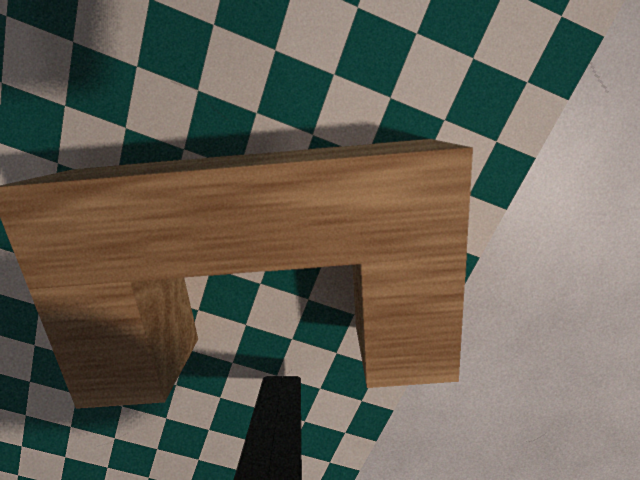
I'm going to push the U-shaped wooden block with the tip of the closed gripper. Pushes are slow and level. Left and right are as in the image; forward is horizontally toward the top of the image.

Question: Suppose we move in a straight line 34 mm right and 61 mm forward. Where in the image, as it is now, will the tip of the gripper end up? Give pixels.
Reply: (404, 192)

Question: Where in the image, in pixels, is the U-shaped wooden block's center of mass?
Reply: (255, 251)

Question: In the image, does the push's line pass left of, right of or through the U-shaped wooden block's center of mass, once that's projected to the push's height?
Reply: Right of it

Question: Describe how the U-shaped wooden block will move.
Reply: It slides, and turns counterclockwise by about 30° (seen from above).

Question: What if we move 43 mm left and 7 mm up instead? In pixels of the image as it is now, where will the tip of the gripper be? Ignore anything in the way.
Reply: (135, 401)
